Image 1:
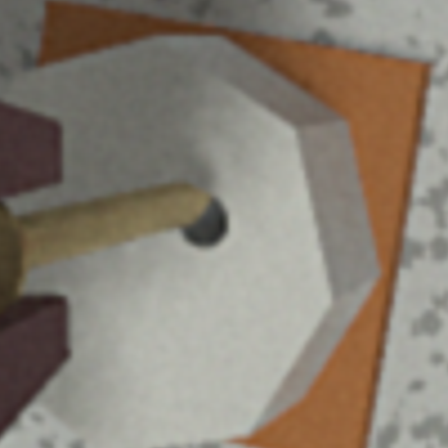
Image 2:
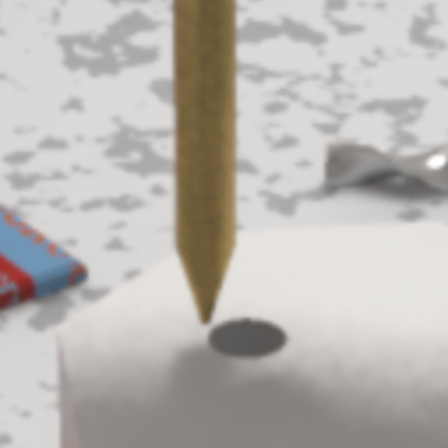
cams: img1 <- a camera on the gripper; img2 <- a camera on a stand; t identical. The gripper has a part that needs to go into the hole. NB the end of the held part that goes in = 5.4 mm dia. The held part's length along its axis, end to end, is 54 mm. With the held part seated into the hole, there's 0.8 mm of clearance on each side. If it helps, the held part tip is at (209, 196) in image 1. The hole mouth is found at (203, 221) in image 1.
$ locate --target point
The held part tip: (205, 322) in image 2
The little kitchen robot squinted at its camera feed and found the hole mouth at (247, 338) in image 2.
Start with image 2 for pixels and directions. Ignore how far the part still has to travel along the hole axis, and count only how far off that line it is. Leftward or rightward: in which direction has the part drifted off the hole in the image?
Leftward
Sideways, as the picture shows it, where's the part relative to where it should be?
Too far left
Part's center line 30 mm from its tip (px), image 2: (205, 22)
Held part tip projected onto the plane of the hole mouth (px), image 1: (216, 194)
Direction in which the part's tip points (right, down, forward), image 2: [-0.07, 0.84, 0.53]
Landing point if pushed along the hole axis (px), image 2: (205, 342)
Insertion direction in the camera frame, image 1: [0.33, -0.03, 0.94]
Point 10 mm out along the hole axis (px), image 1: (169, 230)
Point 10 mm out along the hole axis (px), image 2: (247, 241)
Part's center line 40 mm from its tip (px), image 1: (43, 237)
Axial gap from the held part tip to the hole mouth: 2.0 mm
